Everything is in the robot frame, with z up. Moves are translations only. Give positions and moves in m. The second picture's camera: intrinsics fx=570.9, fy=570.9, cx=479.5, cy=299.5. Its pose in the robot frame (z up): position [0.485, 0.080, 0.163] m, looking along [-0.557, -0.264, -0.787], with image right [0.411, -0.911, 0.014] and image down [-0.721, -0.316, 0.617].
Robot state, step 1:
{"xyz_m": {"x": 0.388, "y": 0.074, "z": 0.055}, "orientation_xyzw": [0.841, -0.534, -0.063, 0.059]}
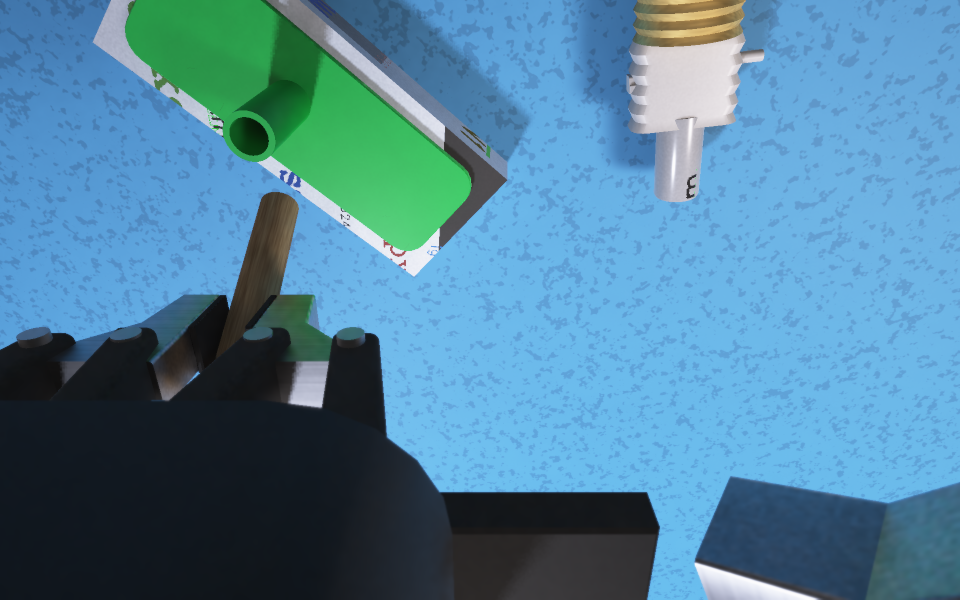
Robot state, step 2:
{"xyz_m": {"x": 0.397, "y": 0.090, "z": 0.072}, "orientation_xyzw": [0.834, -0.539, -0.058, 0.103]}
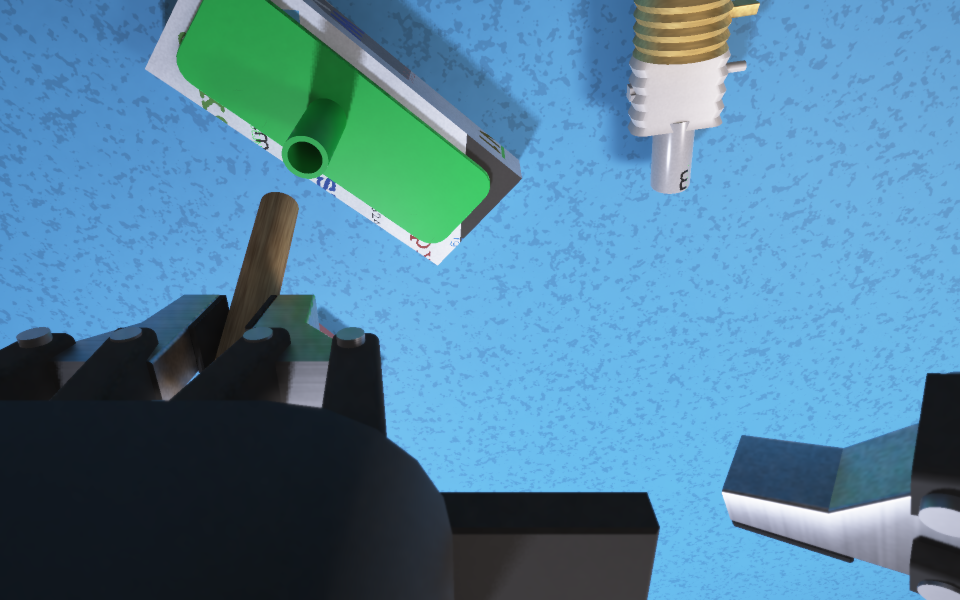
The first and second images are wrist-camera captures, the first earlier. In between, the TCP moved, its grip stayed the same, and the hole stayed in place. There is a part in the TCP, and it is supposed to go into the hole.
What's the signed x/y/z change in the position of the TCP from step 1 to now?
{"x": 0.009, "y": 0.016, "z": 0.017}
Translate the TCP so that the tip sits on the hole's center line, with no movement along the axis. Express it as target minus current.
{"x": 0.000, "y": 0.000, "z": 0.000}
